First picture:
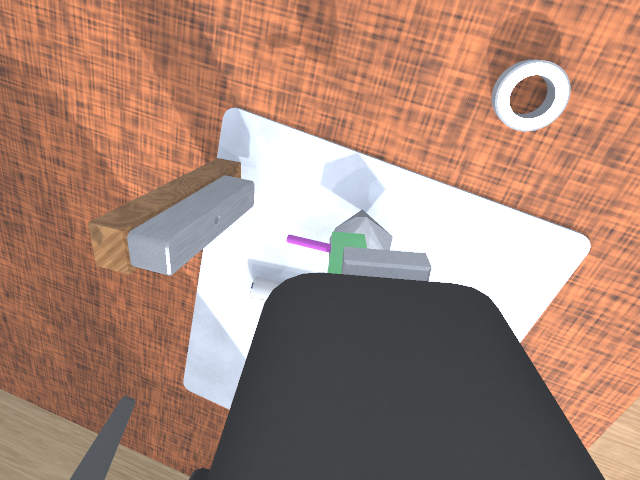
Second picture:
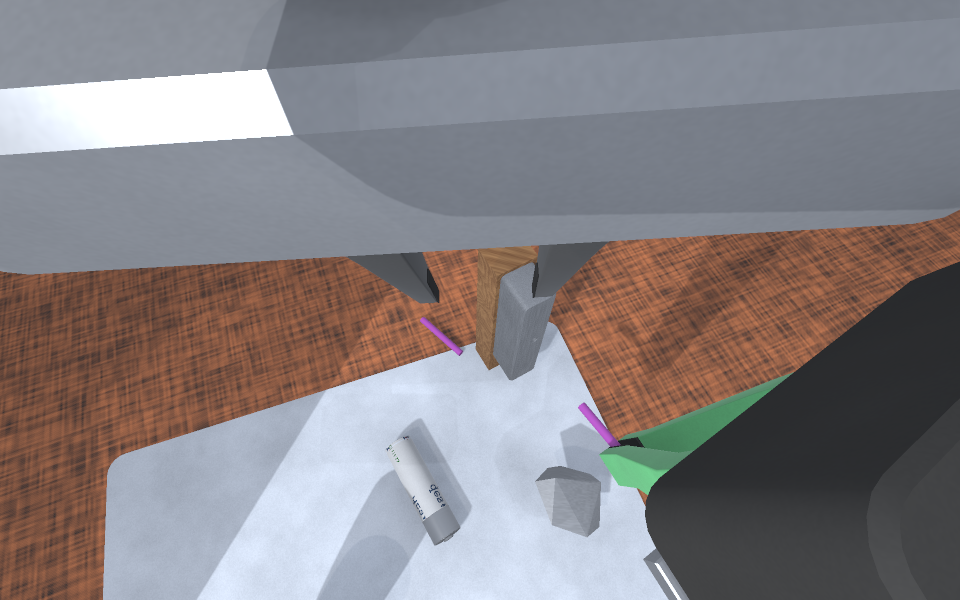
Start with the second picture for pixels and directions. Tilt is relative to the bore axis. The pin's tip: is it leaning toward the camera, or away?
away
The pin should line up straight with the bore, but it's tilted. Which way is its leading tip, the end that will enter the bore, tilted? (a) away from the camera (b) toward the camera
a
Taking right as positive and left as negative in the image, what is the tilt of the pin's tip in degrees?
-5°
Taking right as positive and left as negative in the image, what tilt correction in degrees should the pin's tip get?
5°
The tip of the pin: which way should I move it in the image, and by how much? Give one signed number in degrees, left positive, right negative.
-5°
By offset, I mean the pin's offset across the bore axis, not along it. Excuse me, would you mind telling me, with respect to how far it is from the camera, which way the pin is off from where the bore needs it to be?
Too near the camera
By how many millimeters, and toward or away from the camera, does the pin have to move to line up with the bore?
2.7 mm away from the camera.
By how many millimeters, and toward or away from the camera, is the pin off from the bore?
2.7 mm toward the camera.
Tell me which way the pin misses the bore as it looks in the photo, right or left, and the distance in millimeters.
Right, 1.0 millimeters
